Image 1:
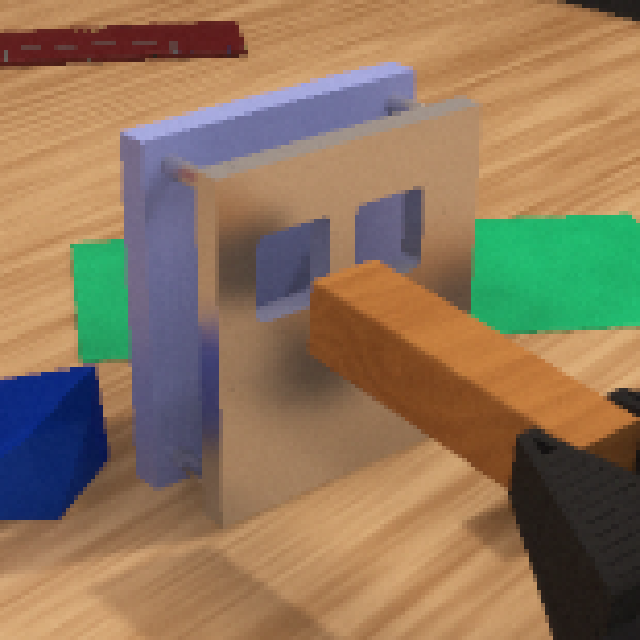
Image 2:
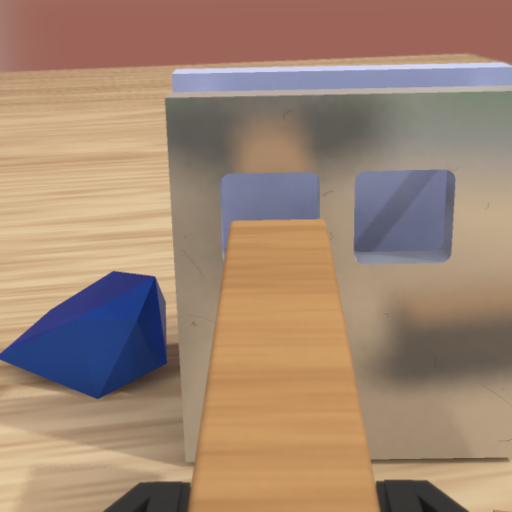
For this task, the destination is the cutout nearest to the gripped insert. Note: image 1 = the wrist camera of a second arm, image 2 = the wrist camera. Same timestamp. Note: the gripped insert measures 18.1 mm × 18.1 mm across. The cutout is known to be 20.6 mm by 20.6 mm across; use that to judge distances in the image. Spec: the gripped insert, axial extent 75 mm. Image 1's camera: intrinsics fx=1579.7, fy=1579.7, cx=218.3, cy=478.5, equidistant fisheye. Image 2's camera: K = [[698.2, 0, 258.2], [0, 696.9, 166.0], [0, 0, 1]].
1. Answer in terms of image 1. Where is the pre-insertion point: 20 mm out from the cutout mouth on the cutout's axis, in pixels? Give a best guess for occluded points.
[354, 302]
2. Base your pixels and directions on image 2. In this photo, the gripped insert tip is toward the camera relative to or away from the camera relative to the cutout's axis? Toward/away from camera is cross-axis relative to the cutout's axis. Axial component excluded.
away
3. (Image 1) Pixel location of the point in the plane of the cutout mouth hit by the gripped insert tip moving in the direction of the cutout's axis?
[298, 283]
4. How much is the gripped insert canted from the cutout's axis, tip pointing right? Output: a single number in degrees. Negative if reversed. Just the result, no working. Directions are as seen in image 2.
1
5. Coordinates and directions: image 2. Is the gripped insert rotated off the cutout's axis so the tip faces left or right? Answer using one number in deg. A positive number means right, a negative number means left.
1
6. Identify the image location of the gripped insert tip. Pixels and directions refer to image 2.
[278, 263]
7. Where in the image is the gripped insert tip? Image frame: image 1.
[342, 306]
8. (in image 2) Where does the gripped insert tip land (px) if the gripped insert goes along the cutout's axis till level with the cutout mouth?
[277, 236]
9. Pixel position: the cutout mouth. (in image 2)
[270, 220]
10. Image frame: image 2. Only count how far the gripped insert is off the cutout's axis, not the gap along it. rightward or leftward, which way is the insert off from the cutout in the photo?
rightward
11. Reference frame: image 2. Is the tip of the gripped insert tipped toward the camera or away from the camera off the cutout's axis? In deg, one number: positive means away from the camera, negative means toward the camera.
-3
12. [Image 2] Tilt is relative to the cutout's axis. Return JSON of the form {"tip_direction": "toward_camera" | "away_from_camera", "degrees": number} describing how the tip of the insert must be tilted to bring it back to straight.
{"tip_direction": "away_from_camera", "degrees": 3}
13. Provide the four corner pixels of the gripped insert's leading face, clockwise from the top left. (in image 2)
[229, 220], [326, 219], [326, 305], [232, 306]
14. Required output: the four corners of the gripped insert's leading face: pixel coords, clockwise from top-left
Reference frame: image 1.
[311, 280], [377, 257], [372, 331], [307, 356]
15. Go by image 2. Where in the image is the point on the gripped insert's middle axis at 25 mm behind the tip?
[280, 335]
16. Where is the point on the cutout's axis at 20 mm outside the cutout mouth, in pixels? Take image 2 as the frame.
[271, 257]
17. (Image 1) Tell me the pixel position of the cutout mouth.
[294, 269]
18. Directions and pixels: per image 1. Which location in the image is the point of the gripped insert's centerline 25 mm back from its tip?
[421, 357]
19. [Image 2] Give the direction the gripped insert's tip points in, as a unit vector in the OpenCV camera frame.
[0.02, -0.31, 0.95]
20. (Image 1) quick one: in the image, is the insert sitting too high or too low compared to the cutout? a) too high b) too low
b
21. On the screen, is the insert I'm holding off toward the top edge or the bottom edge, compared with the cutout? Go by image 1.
bottom
